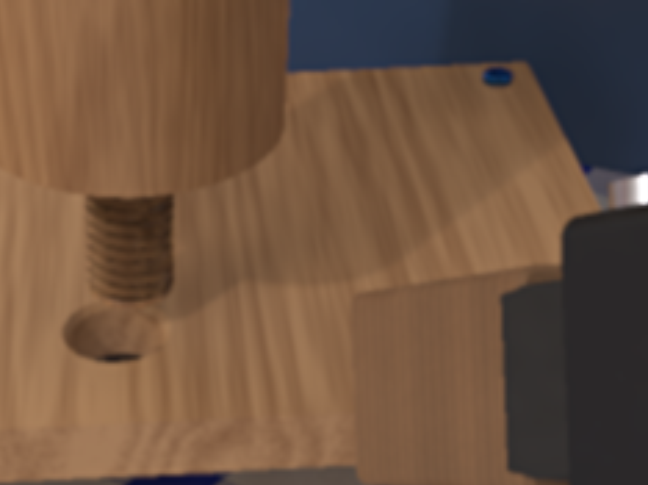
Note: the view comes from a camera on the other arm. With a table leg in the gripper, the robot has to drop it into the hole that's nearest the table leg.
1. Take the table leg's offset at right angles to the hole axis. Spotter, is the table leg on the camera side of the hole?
No
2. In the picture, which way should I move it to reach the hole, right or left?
left
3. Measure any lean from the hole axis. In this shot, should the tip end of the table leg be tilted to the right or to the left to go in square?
It should be tilted to the right.
